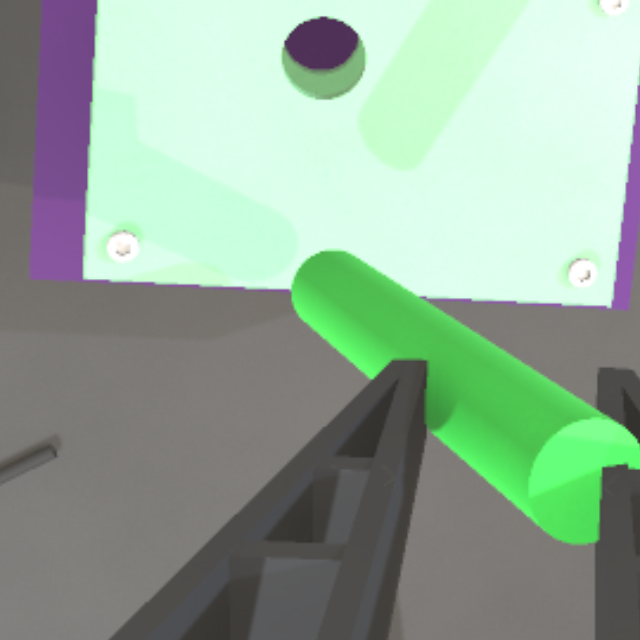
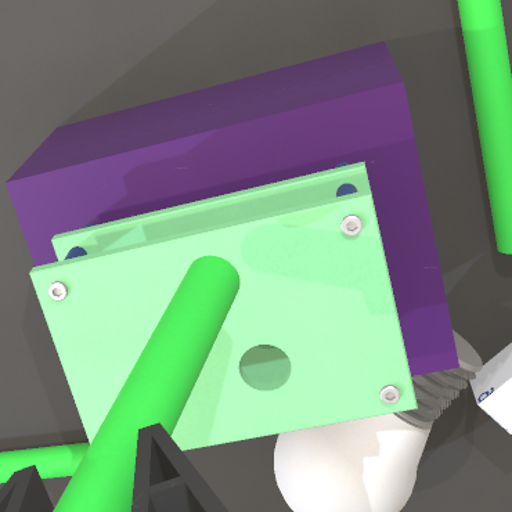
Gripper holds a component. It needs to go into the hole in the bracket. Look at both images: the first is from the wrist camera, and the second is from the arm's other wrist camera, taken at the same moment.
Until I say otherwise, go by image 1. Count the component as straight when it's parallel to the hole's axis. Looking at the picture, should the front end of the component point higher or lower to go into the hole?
higher

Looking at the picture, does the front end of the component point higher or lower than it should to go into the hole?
lower

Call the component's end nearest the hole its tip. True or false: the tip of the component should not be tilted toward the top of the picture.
False

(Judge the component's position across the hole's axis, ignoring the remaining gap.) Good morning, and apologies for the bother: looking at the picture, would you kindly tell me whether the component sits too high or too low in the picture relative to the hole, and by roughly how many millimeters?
Too low, by 30.3 mm

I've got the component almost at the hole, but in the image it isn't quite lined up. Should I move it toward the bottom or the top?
top

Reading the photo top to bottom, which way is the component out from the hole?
Toward the bottom

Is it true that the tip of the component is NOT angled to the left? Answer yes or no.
no

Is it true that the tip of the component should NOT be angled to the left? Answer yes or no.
yes

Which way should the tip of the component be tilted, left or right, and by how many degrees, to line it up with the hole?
Right, 14 degrees
